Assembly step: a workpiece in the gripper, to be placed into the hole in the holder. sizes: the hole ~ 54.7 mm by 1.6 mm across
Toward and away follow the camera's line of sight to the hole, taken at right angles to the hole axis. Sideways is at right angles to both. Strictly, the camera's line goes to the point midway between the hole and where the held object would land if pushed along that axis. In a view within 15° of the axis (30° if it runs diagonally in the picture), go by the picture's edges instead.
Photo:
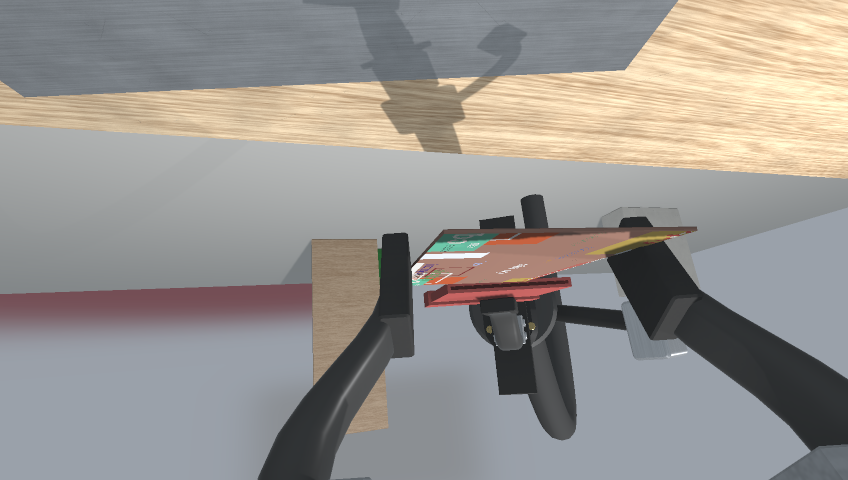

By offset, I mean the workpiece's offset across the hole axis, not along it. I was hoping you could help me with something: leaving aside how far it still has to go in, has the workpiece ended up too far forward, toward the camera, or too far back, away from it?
forward
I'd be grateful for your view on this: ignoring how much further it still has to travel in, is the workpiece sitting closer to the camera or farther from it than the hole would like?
closer
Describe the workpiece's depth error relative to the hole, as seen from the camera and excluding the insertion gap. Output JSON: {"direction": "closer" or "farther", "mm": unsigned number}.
{"direction": "closer", "mm": 23.6}
